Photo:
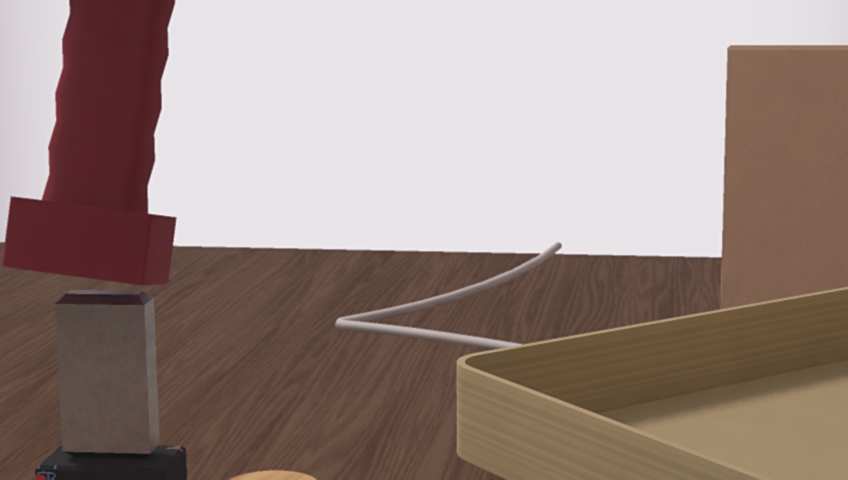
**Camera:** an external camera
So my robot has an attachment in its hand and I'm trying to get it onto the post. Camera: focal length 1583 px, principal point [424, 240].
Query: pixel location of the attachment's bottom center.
[86, 275]
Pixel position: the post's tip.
[104, 292]
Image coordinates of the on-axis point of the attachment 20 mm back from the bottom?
[101, 157]
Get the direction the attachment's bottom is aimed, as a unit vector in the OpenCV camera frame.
[-0.13, 0.99, 0.00]
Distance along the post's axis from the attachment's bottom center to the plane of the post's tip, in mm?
2.8 mm
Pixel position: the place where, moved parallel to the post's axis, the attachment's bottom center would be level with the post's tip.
[87, 292]
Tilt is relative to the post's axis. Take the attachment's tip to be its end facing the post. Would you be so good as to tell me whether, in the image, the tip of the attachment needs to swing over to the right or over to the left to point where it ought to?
It needs to swing 10° over to the right.
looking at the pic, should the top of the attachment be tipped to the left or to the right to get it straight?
left
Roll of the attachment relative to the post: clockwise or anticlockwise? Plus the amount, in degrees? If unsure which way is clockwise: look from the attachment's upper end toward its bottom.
3° clockwise
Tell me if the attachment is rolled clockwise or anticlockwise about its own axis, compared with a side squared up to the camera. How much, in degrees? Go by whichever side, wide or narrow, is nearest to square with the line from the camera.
20° clockwise
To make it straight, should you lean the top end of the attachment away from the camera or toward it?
toward
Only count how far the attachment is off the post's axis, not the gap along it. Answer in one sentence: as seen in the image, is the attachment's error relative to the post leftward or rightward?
Its error is leftward.
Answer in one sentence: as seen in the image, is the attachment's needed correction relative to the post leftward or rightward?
Its needed correction is rightward.
